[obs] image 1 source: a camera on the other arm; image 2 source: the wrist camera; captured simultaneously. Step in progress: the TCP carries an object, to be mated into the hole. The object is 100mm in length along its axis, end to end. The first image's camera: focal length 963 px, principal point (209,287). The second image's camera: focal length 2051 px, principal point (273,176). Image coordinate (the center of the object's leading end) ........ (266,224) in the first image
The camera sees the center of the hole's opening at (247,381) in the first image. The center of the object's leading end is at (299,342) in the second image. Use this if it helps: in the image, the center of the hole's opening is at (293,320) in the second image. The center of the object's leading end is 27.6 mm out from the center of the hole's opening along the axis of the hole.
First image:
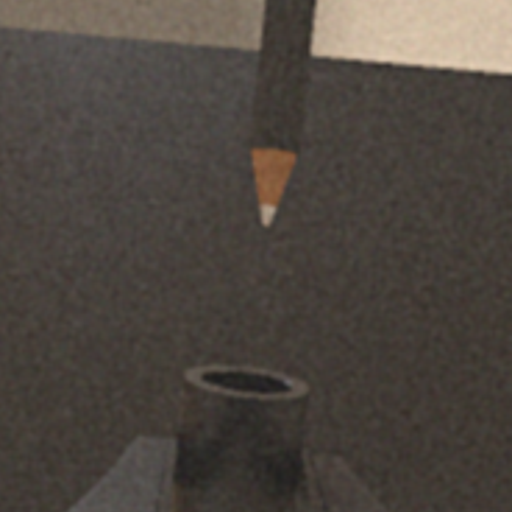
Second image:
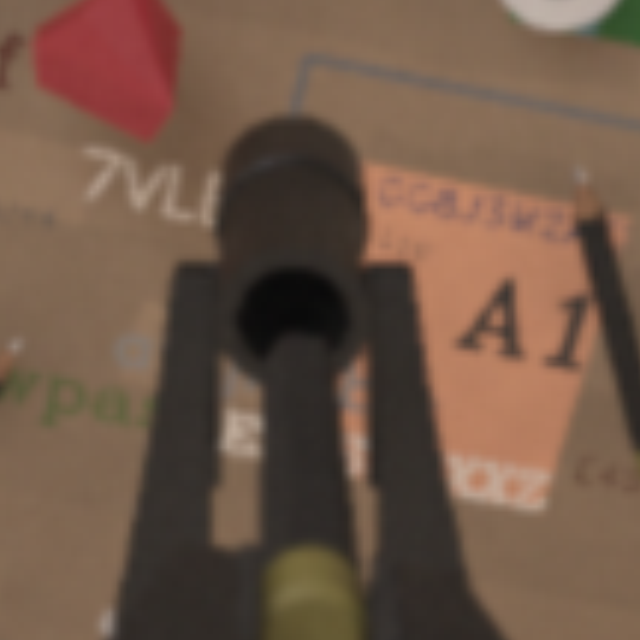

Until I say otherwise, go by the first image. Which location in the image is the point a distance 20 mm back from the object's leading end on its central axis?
(278,115)
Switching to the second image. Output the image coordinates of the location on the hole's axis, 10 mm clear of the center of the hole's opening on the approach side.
(293,347)
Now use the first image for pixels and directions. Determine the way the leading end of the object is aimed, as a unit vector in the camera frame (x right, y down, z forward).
[-0.11, 0.99, 0.00]
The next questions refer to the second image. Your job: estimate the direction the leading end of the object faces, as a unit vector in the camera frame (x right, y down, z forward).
[0.00, -0.16, 0.99]
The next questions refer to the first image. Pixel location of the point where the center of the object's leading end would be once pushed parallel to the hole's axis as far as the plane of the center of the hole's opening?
(249,371)
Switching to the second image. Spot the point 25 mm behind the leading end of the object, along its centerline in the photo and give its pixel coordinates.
(301,394)
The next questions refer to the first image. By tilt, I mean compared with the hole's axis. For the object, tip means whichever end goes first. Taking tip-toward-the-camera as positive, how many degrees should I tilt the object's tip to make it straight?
-8 degrees
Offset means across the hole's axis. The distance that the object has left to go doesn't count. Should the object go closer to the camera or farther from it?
Closer
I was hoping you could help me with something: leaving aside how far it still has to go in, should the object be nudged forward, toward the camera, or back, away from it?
forward
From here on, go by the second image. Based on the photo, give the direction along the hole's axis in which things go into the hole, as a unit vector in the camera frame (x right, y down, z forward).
[0.01, -0.30, 0.95]
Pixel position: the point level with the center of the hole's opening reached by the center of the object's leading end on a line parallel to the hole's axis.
(297,269)
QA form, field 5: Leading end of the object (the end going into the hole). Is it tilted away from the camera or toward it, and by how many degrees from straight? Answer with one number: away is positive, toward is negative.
8°
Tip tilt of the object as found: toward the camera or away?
As found, the tip is tilted 8° away from the camera.
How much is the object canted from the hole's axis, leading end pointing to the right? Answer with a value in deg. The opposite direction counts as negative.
0
